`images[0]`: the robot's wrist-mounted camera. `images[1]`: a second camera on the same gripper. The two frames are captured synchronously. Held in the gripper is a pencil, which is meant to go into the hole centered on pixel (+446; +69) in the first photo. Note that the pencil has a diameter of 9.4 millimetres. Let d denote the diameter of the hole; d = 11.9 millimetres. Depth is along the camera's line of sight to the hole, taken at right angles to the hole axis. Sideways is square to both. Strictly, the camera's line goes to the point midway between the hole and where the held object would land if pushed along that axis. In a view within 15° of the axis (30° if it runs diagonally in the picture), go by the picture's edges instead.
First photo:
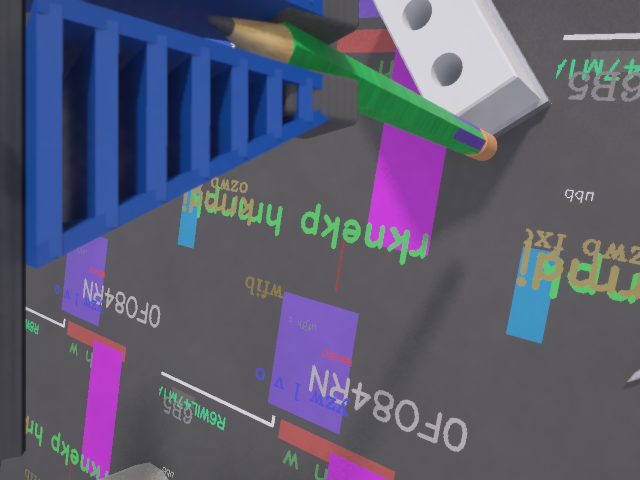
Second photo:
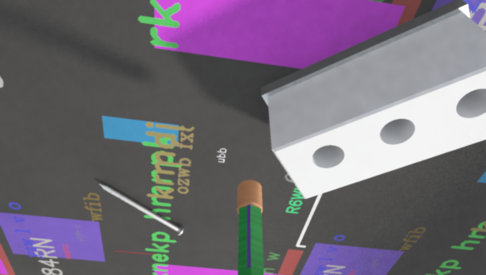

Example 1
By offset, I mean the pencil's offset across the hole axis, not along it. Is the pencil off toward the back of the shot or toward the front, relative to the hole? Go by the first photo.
Toward the front
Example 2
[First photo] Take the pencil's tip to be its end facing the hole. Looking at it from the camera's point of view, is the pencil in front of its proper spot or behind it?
front
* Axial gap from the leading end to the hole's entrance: 1 mm
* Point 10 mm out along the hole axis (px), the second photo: [333, 176]
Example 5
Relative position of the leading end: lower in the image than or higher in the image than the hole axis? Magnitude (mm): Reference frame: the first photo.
15 mm lower
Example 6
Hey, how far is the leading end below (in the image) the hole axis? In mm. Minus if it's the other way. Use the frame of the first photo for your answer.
15
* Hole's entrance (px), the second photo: [328, 157]
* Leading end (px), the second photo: [249, 186]
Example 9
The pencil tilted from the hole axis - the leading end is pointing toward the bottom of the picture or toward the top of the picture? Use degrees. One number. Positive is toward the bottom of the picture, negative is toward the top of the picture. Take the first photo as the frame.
0
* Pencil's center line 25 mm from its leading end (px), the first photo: [458, 135]
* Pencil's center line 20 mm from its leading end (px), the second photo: [250, 229]
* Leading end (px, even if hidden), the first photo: [484, 147]
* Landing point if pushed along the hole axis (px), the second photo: [249, 183]
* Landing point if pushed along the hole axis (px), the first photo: [485, 147]
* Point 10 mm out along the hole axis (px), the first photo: [435, 61]
